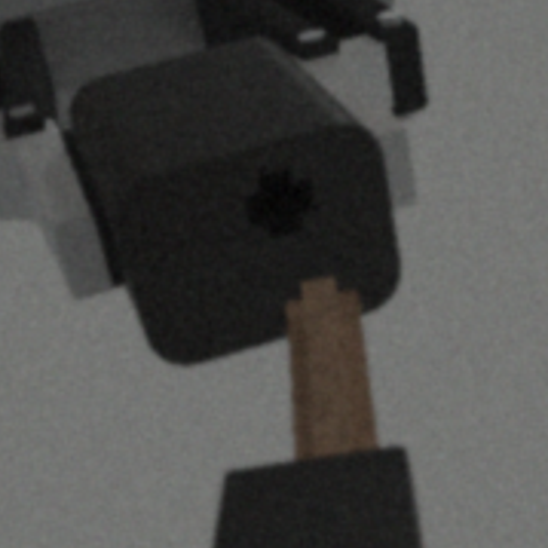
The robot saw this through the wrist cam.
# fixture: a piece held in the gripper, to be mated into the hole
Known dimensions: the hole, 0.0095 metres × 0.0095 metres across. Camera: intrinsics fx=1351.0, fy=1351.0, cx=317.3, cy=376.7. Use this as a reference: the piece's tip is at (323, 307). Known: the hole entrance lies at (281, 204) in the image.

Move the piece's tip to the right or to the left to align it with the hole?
right
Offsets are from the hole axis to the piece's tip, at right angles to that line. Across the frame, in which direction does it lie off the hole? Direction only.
left
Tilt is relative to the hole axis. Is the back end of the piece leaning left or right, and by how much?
Left, 13.7°
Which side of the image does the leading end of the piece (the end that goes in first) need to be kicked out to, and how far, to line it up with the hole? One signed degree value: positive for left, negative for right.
13.7°
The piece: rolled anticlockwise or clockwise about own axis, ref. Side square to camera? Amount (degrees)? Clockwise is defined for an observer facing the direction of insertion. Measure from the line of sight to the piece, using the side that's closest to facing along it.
anticlockwise, 5.2 degrees
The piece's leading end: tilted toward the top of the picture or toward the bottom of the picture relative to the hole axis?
up
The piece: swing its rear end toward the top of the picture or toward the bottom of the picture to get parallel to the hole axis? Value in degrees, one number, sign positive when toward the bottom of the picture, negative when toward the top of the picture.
-6.0
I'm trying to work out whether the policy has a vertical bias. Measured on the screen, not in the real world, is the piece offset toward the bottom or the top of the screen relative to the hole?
Bottom
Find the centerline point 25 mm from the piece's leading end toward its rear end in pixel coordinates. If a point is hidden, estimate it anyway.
(335, 426)
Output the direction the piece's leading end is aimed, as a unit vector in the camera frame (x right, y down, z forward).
[-0.05, -0.56, 0.83]
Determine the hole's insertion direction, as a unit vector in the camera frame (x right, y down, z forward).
[-0.28, -0.45, 0.85]
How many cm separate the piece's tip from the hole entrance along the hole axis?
2.51 cm
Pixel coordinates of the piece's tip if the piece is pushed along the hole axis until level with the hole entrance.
(272, 234)
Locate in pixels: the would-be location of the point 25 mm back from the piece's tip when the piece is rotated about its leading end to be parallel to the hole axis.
(389, 401)
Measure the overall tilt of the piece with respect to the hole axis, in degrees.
15.0 degrees
